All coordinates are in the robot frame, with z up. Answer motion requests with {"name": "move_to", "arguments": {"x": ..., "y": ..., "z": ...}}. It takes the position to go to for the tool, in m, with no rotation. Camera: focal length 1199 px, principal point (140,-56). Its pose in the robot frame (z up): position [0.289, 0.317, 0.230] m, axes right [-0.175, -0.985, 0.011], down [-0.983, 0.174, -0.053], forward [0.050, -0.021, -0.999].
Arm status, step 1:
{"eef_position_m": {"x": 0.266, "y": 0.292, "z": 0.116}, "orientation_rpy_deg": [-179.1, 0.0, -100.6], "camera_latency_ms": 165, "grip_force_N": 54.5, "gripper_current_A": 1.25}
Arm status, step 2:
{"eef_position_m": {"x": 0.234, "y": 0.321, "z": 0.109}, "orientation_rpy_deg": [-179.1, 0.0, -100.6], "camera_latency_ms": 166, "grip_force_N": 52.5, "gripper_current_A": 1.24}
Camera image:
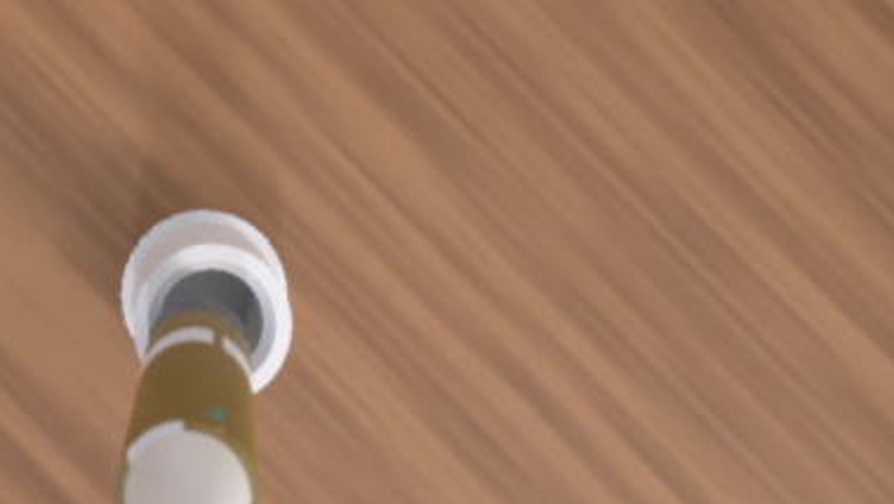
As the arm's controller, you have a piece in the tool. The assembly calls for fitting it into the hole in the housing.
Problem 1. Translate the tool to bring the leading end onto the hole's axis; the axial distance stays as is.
{"name": "move_to", "arguments": {"x": 0.237, "y": 0.318, "z": 0.109}}

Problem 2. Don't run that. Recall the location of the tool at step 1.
{"x": 0.266, "y": 0.292, "z": 0.116}
